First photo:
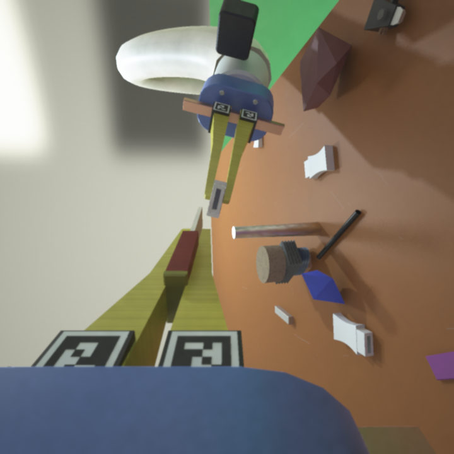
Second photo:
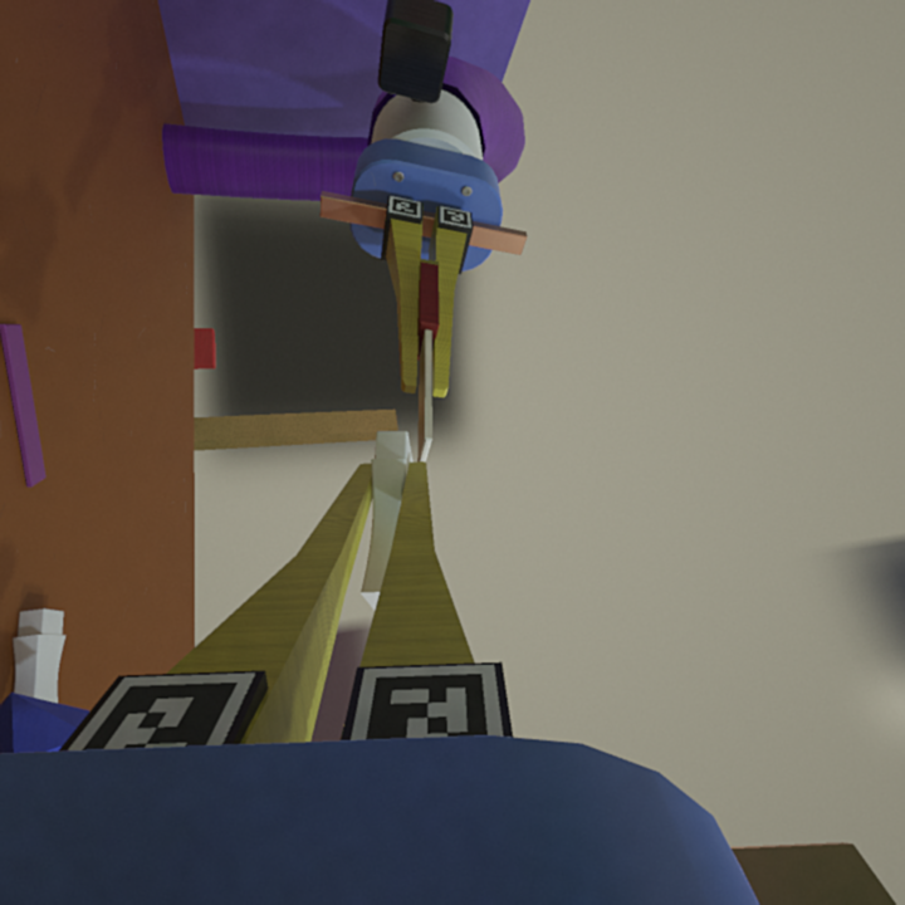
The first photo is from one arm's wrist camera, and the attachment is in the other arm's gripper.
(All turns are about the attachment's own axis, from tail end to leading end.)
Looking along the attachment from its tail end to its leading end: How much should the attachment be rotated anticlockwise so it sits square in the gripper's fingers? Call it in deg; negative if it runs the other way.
0
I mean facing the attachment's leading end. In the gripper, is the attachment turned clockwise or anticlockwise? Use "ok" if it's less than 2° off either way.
ok
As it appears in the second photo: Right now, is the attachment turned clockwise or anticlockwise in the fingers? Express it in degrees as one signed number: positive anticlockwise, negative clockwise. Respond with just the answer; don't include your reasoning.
0
